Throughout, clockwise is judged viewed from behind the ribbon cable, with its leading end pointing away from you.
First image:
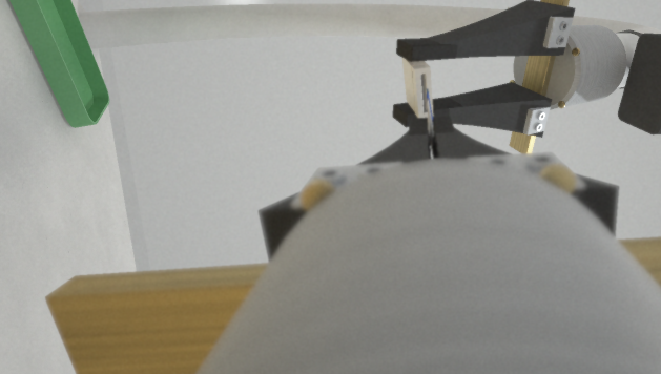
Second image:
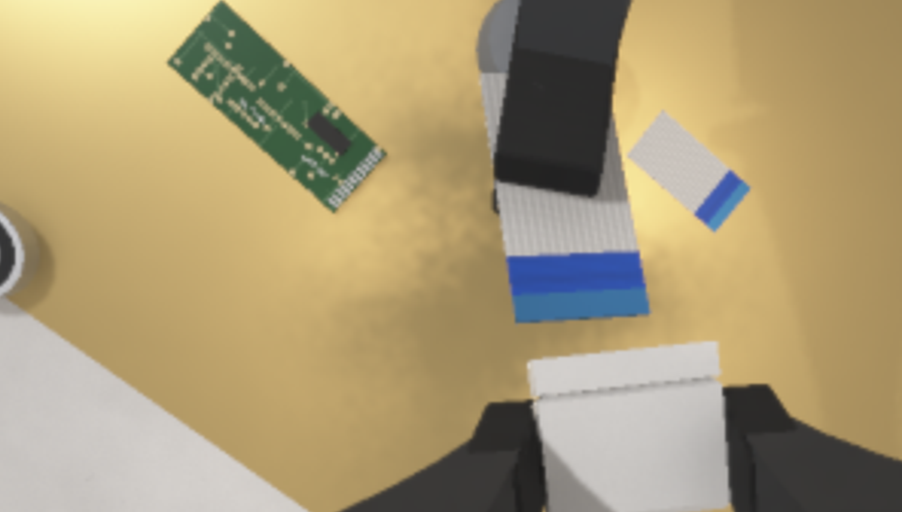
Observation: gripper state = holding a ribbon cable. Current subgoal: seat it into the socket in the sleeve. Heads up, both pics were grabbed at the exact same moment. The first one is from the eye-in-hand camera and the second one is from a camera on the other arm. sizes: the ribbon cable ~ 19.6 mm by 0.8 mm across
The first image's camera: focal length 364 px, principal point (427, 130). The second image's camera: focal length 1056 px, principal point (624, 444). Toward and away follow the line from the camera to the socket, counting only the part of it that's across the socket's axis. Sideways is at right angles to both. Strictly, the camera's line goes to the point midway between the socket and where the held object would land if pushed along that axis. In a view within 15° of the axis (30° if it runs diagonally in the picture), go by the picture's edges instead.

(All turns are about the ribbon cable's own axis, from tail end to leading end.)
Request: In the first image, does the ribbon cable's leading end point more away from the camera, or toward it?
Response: Away
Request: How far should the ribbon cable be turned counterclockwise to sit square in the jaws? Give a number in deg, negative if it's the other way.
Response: -5.3
